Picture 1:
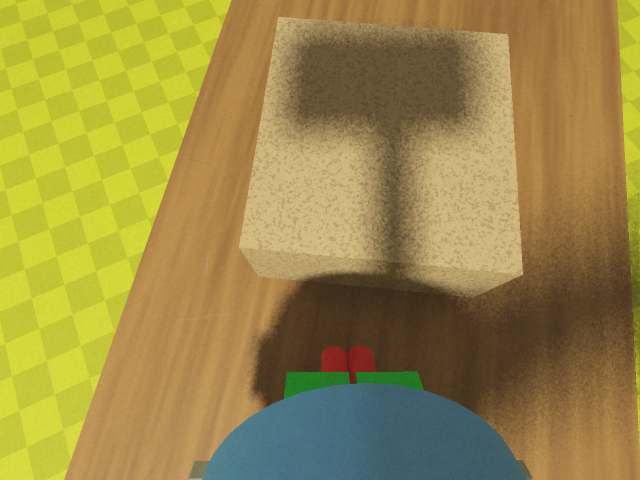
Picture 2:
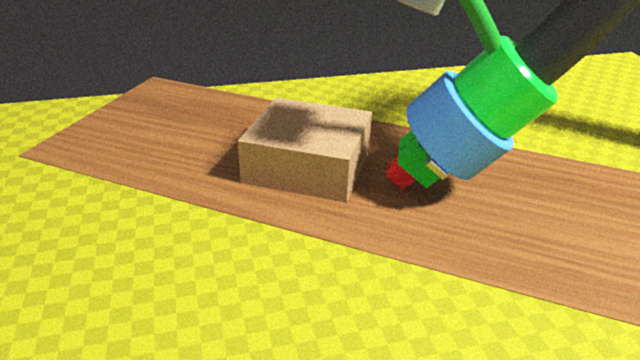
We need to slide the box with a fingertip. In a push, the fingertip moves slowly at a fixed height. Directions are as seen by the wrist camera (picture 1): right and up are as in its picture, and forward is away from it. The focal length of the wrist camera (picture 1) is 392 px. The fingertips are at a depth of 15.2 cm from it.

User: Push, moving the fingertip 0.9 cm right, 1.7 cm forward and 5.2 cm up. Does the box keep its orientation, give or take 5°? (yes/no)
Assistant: yes
